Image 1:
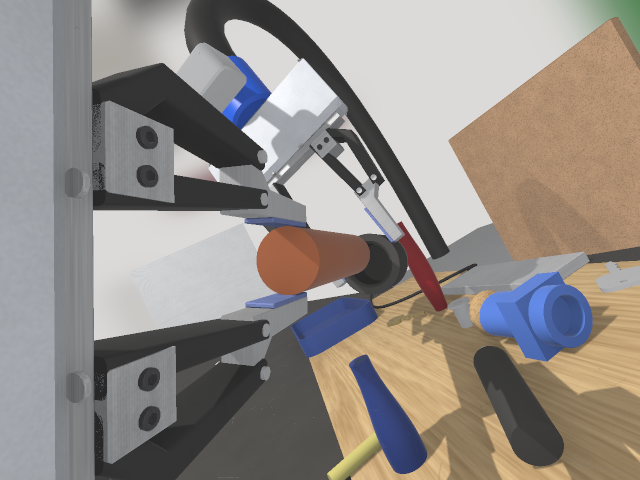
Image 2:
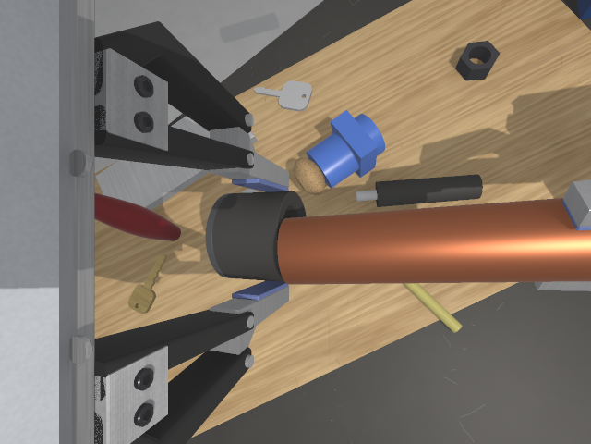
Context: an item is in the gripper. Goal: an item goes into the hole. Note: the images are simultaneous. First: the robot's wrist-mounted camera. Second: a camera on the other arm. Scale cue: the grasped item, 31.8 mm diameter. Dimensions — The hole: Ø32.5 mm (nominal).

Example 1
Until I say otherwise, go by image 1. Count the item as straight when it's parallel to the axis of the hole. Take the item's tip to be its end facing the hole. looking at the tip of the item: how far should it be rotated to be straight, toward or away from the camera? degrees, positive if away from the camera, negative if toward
-5°
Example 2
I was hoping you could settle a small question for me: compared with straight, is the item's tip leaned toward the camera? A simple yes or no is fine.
No
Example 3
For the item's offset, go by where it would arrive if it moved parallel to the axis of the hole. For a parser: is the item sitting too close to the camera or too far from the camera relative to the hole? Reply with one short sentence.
It is too far from the camera.
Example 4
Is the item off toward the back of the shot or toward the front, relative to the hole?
Toward the back
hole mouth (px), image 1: (369, 264)
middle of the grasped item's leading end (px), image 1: (350, 254)
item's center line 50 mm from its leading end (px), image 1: (331, 256)
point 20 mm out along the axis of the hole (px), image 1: (361, 265)
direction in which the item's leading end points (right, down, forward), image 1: [0.32, 0.01, 0.95]
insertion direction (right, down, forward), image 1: [0.39, 0.00, 0.92]
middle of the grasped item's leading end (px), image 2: (289, 251)
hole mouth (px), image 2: (294, 236)
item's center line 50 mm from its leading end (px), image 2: (397, 246)
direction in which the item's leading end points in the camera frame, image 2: [-0.96, 0.06, 0.28]
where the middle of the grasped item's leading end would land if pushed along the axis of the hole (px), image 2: (283, 250)
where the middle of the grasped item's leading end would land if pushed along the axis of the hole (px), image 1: (351, 254)
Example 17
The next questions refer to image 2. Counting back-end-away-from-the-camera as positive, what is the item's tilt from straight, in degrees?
2 degrees
